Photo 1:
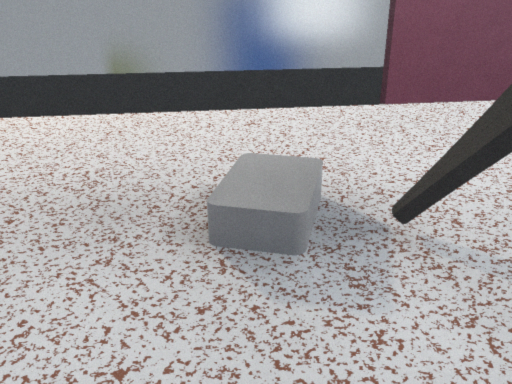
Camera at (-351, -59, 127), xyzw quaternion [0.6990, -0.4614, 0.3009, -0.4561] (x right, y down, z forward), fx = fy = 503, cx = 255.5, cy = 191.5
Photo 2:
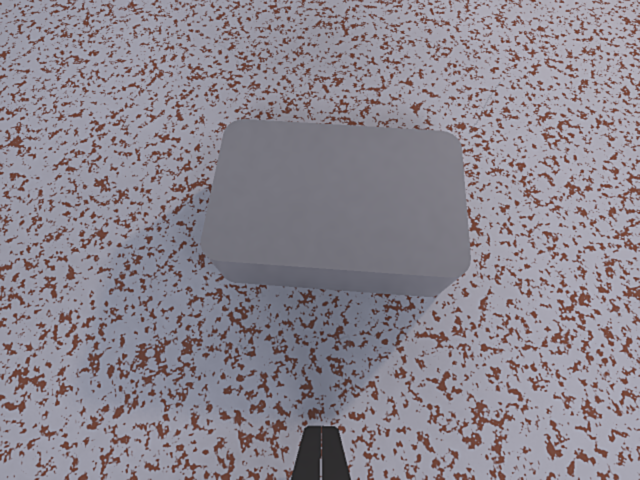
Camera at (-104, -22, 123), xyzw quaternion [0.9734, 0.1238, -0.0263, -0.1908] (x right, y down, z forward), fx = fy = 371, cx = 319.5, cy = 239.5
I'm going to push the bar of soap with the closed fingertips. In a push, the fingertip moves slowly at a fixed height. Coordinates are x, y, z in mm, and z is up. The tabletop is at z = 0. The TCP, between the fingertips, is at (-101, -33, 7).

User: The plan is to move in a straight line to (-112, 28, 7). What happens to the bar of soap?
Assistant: It slides along with almost no turn.

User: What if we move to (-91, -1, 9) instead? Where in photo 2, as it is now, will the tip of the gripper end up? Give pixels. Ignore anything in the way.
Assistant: (380, 331)

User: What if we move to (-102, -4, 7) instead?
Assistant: (342, 329)

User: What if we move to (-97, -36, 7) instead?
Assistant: (333, 449)
